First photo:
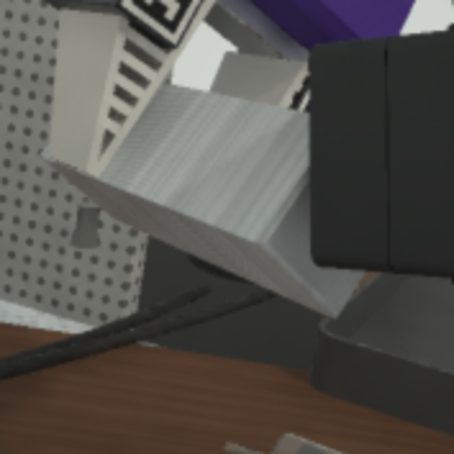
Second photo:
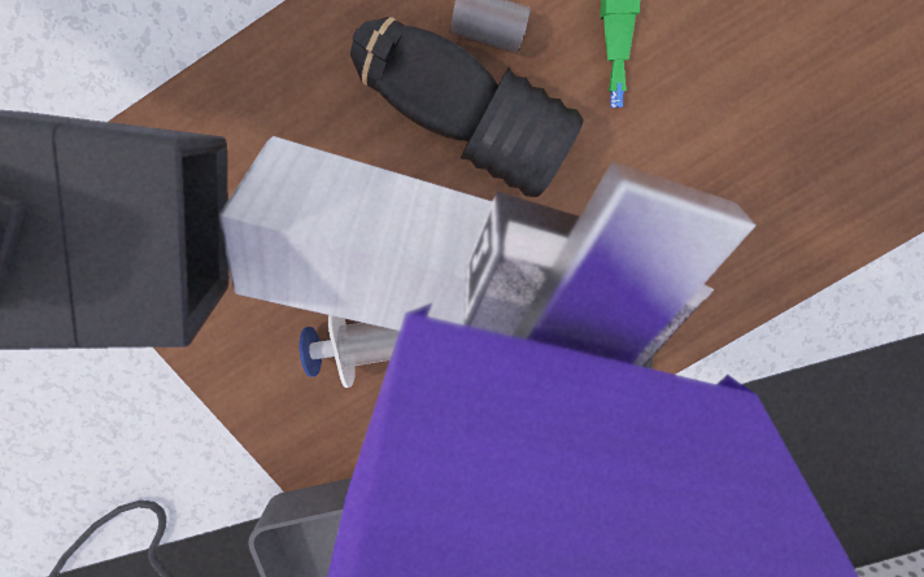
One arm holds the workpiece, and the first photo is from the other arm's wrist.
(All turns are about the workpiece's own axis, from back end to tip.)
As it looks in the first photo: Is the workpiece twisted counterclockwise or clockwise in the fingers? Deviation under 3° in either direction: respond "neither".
clockwise
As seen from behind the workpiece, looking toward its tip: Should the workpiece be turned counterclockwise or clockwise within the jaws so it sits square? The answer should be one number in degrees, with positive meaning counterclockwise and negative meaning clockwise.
-11
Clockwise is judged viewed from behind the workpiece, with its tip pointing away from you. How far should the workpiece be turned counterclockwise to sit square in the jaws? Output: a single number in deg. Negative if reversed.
-11
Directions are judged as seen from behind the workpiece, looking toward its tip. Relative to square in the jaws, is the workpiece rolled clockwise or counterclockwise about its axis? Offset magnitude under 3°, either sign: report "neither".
counterclockwise
